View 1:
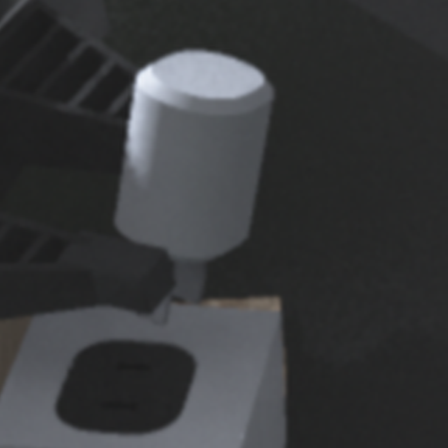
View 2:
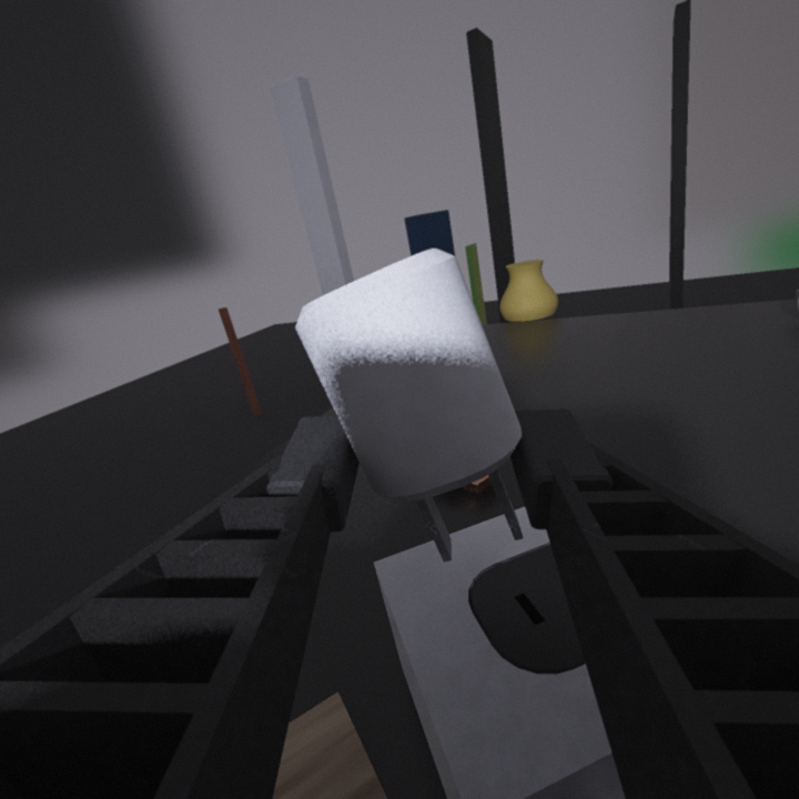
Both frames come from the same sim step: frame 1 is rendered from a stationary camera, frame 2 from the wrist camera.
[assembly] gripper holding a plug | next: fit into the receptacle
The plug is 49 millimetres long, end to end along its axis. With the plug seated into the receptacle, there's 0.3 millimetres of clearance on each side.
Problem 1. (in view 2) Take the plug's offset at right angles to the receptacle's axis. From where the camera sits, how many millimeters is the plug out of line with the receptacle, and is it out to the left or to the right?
12.3 mm, to the left
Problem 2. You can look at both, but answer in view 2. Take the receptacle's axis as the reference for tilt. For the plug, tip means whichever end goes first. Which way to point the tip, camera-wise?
Away from the camera.
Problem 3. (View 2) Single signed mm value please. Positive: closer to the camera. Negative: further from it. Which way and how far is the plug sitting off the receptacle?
-1.5
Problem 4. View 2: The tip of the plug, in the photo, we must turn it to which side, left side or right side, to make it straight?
left
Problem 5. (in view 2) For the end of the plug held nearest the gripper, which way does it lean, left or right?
left
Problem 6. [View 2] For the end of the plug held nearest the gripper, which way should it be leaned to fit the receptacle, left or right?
right
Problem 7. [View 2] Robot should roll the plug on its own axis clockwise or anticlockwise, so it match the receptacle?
anticlockwise
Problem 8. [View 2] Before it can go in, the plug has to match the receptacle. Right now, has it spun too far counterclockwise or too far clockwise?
clockwise
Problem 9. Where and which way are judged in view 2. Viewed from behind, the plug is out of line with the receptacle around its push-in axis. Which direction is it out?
Clockwise
